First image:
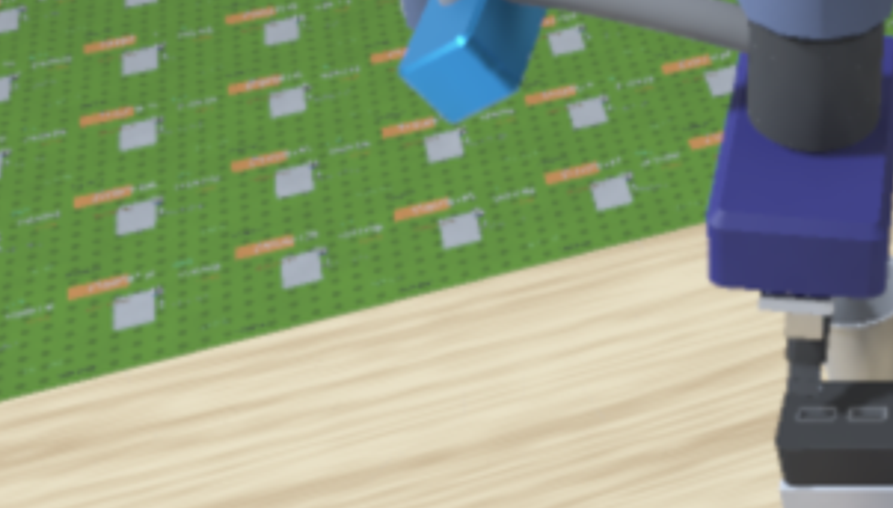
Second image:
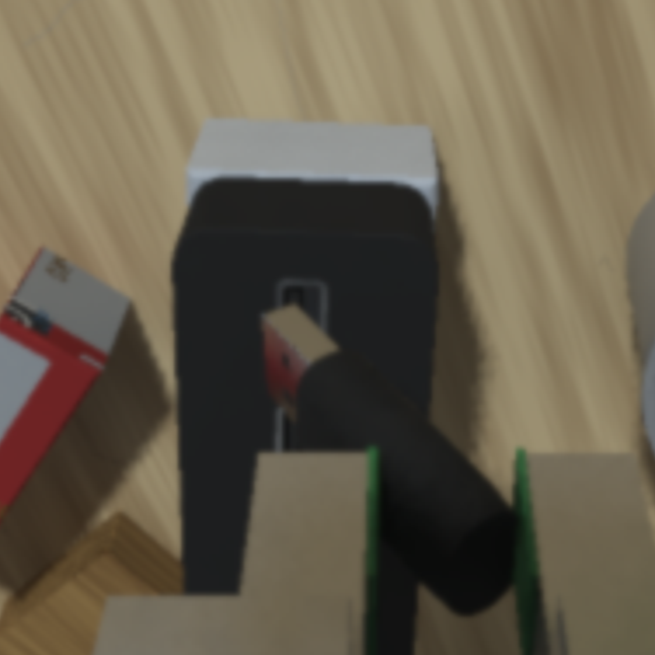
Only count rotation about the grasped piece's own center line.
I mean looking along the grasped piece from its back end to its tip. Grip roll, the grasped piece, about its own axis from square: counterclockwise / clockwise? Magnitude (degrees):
clockwise, 0.5°

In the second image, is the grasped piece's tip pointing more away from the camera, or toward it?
away

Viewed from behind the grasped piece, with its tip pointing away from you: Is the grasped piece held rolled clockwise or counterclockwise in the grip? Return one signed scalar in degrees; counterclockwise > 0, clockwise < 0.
-0.5
